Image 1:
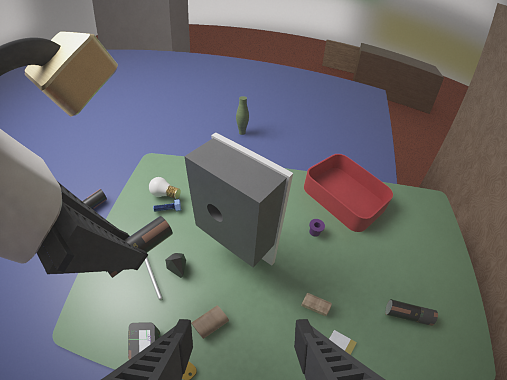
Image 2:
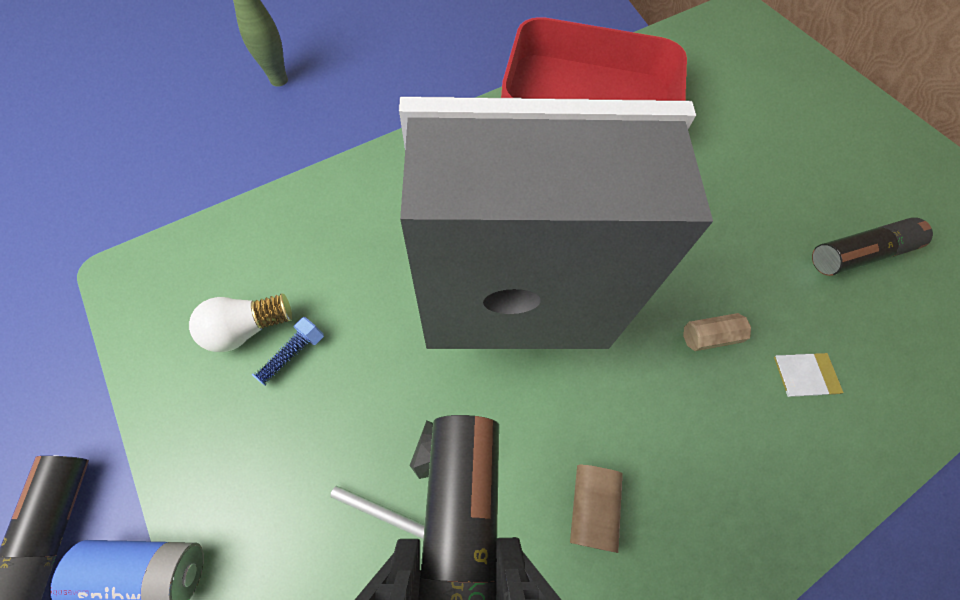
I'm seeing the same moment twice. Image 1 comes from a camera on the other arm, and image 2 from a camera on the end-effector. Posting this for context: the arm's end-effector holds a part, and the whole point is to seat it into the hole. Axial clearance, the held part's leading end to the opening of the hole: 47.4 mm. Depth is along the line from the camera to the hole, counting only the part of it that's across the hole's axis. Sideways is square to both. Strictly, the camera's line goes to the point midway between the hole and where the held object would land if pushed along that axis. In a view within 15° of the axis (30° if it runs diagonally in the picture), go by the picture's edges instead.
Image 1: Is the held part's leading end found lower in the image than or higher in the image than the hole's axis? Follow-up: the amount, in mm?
Higher, 21 mm

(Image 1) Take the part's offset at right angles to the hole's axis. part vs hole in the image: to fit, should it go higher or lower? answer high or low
low

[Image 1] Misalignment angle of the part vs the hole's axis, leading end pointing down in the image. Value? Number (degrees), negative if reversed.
4

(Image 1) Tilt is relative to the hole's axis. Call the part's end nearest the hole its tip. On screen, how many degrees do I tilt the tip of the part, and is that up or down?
4°, up

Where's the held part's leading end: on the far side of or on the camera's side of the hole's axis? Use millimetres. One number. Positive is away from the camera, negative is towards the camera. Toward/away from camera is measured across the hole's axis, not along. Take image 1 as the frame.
1

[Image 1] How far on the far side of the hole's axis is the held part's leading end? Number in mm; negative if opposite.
1
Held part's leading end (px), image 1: (166, 225)
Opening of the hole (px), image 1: (214, 212)
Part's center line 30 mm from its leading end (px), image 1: (140, 243)
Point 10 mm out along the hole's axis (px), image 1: (207, 218)
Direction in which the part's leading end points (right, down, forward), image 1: [0.66, -0.49, 0.57]
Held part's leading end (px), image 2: (466, 422)
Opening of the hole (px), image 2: (511, 302)
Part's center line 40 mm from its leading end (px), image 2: (458, 567)
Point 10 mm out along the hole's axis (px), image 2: (512, 326)
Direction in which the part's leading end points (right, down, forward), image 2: [0.04, -0.88, 0.47]
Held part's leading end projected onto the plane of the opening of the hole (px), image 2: (466, 289)
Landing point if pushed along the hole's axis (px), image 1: (201, 197)
